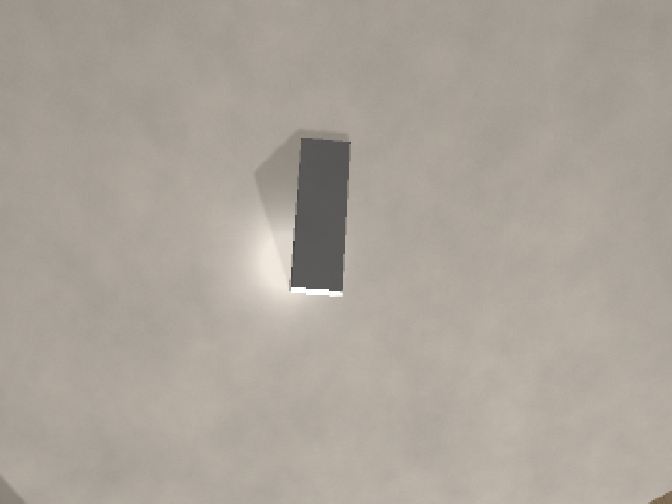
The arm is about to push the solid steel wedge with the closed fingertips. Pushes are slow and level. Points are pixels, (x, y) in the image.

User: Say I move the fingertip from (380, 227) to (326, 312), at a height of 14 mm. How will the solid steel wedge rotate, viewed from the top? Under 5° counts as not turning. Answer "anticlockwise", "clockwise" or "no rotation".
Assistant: clockwise
